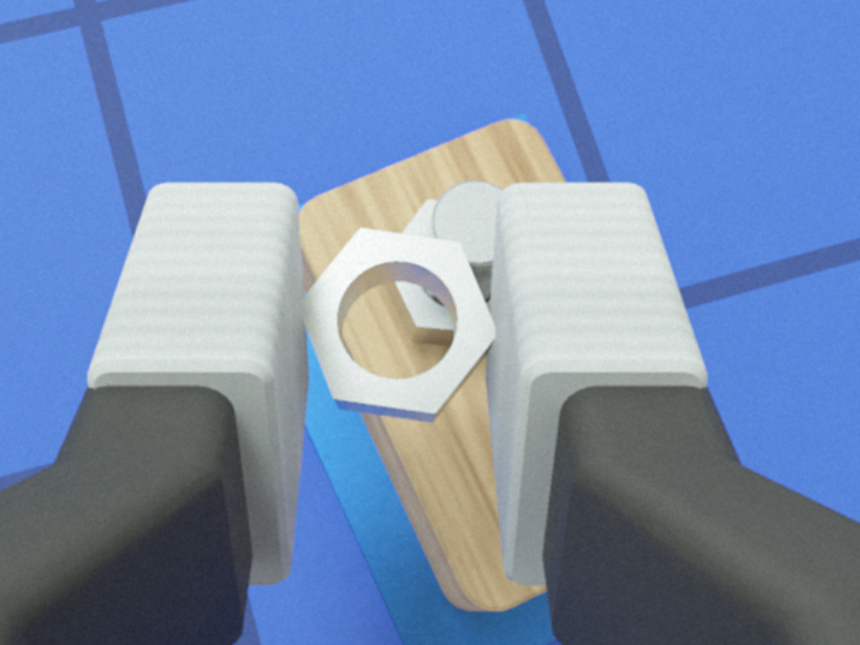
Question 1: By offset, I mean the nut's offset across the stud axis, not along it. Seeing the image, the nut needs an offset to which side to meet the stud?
The right
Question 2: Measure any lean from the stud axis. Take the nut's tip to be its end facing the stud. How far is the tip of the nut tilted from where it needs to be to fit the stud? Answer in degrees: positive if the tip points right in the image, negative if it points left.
+2.7°
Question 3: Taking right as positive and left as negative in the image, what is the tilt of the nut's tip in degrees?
2.7°
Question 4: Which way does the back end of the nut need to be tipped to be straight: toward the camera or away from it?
The back end needs to be tipped away from the camera.
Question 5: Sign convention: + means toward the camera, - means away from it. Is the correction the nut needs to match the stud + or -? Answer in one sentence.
The correction is -.
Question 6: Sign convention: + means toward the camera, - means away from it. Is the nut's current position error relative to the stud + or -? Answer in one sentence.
The error is +.
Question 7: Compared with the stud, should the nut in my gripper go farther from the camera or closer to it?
It should go farther from the camera.
